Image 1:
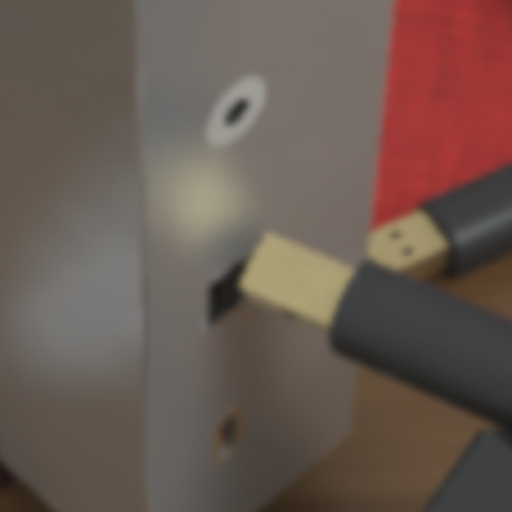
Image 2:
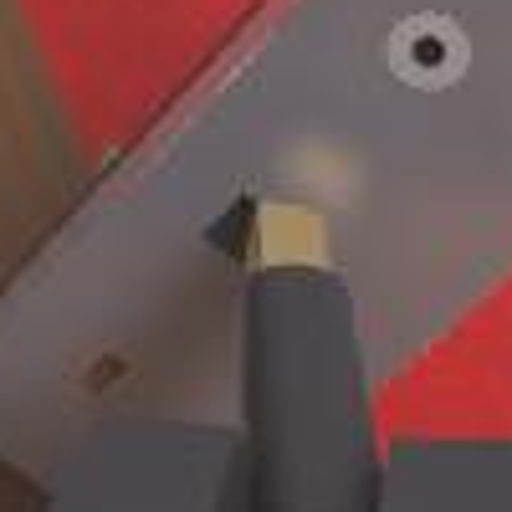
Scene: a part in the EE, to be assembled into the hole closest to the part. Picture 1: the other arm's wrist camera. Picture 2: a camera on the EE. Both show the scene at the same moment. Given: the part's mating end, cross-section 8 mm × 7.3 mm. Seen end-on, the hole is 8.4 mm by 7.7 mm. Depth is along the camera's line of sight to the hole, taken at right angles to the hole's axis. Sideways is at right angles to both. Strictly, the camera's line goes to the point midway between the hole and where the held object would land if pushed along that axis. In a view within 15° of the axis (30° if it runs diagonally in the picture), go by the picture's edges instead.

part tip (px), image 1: [258, 265]
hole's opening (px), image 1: [231, 288]
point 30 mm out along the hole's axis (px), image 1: [416, 443]
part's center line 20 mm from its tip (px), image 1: [412, 332]
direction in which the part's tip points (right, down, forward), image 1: [-0.89, -0.38, 0.26]
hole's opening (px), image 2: [249, 234]
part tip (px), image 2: [284, 229]
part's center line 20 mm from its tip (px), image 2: [299, 360]
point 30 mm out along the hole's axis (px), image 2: [183, 392]
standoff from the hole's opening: 2 mm
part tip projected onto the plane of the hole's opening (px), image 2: [288, 219]
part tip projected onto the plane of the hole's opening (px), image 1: [244, 254]
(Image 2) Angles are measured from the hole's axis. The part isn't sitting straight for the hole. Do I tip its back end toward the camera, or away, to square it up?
Toward
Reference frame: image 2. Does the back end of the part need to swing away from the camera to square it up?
No
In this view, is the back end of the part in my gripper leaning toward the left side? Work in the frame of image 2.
No
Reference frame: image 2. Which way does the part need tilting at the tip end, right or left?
Right
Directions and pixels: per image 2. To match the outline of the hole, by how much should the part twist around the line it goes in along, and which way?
Clockwise, 26.3°.
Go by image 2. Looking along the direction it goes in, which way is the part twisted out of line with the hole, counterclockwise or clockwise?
It's twisted 26.3° counterclockwise out of line.
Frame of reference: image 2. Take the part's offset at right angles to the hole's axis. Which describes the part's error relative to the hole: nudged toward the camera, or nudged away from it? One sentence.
It's nudged toward the camera.
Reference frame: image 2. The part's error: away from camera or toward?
Toward the camera.
